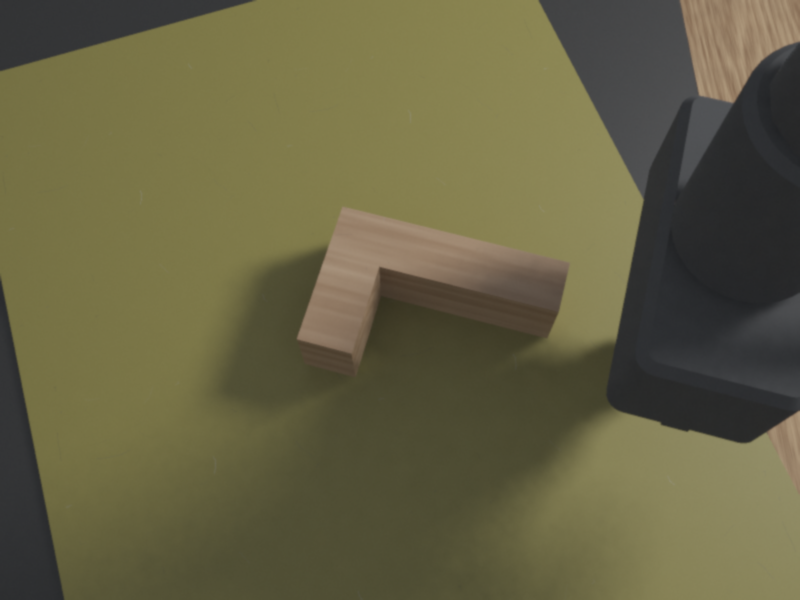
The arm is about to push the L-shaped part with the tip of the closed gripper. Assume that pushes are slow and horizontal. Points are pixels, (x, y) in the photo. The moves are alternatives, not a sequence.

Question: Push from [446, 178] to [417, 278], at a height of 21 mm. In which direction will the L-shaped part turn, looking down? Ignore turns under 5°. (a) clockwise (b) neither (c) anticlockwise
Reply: b

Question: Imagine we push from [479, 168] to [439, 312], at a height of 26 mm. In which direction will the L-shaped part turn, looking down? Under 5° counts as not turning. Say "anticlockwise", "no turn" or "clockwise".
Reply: clockwise

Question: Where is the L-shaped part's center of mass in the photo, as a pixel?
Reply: [416, 285]
